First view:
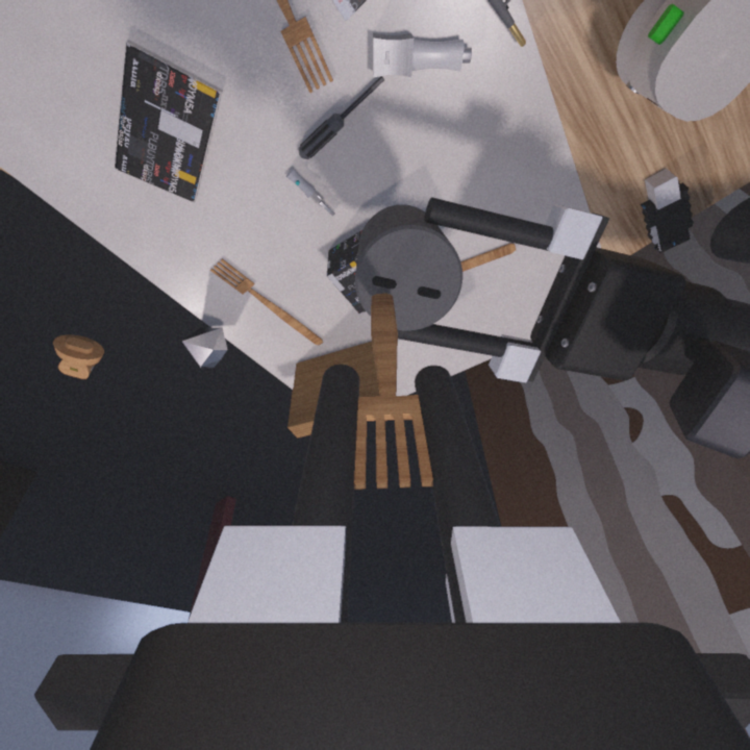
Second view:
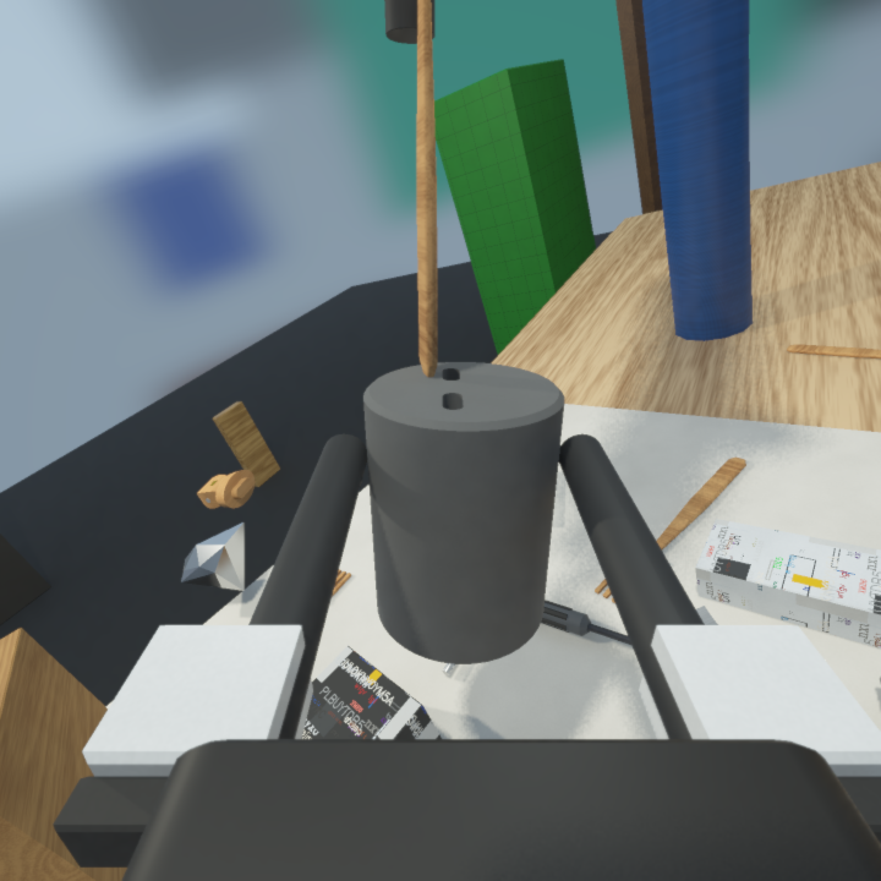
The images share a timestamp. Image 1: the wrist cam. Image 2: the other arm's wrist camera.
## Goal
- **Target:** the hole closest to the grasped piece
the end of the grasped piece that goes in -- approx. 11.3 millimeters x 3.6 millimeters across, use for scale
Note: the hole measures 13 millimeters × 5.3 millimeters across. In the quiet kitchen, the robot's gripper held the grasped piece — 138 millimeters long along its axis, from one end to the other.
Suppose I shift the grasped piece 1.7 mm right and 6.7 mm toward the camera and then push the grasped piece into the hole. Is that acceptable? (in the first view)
Not yet. Turn the grasped piece 16° clockwise, as seen from its rear end. Then make that move, and slide it straight in.

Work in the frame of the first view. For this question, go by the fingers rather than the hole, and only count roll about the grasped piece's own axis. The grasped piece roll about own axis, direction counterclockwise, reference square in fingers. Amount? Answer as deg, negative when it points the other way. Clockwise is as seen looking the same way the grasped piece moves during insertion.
3
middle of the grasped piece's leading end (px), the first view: (381, 295)
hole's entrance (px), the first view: (384, 282)
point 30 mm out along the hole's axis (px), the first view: (385, 302)
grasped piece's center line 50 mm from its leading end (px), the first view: (384, 334)
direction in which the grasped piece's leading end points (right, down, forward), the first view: [-0.01, -0.47, 0.88]
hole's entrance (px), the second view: (451, 374)
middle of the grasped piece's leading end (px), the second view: (428, 374)
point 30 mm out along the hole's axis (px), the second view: (452, 270)
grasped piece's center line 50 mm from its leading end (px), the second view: (426, 190)
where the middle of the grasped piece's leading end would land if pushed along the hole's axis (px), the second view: (428, 374)
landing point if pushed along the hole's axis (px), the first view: (381, 295)
